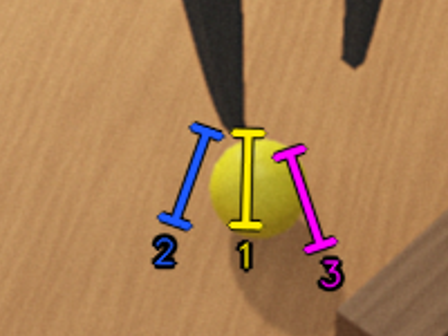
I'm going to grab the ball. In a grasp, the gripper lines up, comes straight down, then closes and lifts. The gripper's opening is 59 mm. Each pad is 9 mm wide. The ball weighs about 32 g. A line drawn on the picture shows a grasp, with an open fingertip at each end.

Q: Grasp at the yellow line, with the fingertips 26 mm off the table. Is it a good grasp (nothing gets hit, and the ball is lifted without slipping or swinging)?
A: Yes
